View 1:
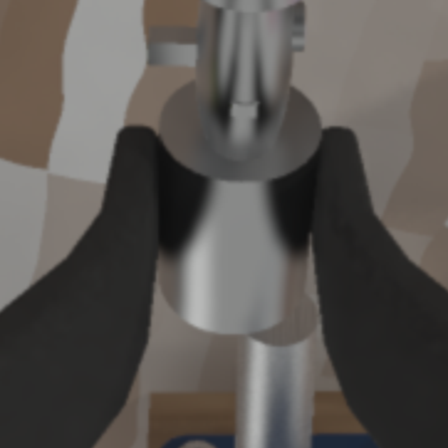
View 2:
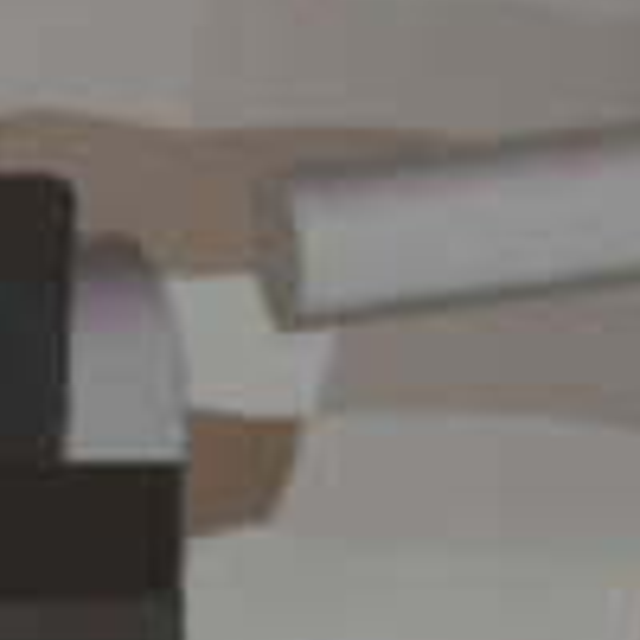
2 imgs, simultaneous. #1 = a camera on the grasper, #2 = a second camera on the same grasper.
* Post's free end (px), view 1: [278, 314]
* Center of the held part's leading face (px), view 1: [232, 276]
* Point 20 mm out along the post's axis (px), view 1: [284, 170]
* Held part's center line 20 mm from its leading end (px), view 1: [240, 128]
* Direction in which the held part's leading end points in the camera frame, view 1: [-0.04, 0.82, 0.57]
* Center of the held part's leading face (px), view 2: [138, 379]
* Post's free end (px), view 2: [275, 249]
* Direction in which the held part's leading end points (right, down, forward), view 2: [0.94, -0.05, 0.34]
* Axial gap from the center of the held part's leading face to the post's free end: 7.9 mm
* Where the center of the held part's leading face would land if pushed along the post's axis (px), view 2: [289, 357]
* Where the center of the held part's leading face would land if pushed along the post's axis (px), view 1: [231, 330]

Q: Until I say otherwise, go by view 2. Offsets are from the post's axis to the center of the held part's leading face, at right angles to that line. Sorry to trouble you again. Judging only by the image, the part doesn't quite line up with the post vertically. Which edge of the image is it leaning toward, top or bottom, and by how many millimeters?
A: Bottom, 5.4 mm

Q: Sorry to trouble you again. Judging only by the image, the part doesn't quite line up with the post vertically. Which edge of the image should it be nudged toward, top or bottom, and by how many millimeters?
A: Top, 5.4 mm

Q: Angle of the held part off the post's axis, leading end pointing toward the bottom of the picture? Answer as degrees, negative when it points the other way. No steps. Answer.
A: 0

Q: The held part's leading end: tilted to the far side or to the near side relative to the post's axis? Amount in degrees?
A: 3 degrees to the far side

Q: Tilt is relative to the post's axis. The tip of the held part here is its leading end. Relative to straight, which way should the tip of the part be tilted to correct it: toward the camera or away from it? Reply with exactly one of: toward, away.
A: toward
